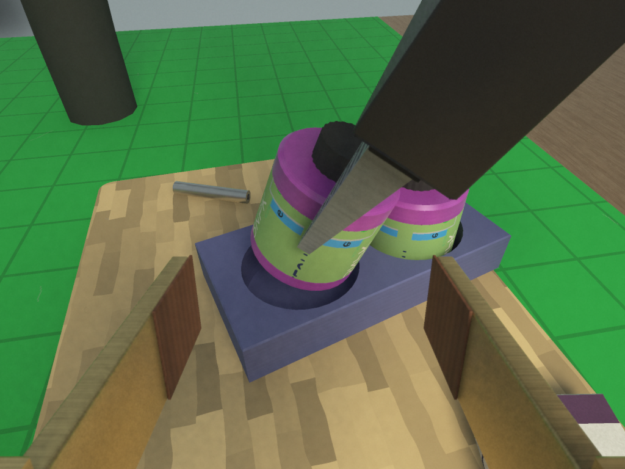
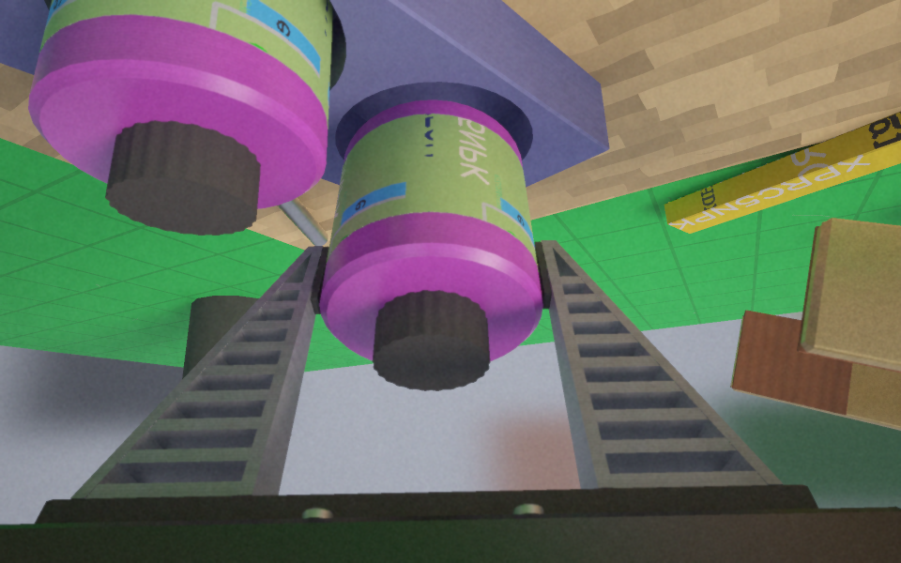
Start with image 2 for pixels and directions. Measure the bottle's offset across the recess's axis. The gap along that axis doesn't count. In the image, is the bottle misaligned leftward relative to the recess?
Yes
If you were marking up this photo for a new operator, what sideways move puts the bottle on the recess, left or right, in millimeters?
Right, 1 mm
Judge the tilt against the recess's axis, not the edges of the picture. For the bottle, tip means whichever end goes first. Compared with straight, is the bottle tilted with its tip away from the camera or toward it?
It's tilted with its tip away from the camera.
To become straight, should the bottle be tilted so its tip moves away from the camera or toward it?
It should be tilted so its tip moves toward the camera.
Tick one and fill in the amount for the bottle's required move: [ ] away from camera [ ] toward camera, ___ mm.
Away from camera, 1 mm
